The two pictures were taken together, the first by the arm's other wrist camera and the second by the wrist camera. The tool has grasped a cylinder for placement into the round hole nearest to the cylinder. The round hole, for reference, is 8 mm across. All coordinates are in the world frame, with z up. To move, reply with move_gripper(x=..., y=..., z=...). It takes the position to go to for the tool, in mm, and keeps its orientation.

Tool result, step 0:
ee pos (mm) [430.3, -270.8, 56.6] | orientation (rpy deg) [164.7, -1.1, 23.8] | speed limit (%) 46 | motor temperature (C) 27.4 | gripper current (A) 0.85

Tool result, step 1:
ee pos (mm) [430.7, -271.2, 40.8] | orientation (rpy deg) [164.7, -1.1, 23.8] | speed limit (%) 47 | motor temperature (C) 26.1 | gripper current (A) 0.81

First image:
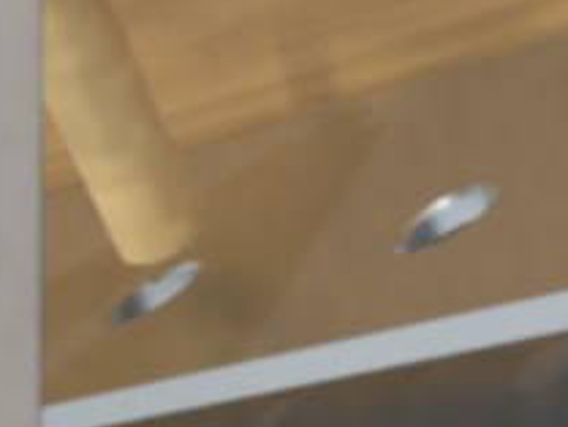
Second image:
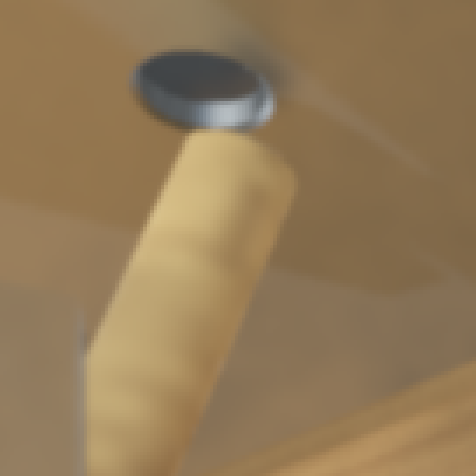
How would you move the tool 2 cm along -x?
move_gripper(x=410.7, y=-271.2, z=40.8)
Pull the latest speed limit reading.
47%
